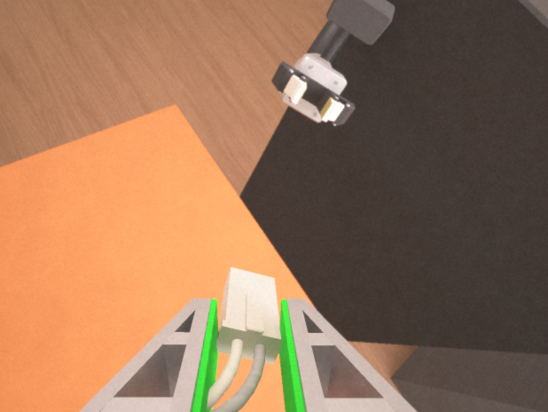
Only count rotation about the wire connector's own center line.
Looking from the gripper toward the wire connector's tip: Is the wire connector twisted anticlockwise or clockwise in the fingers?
clockwise
